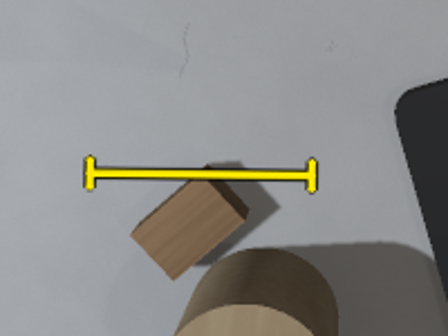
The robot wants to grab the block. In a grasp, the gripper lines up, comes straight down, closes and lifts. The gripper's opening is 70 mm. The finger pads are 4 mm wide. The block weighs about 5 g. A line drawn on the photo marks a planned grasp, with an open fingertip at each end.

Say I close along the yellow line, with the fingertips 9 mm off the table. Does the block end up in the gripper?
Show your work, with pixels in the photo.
Open fingertips: [90, 173] and [311, 175]
Way in: clear.
The fingers overlap it by 5 mm from their tips.
They only catch its edge, so the first finger pushes it aside.
Answer: No
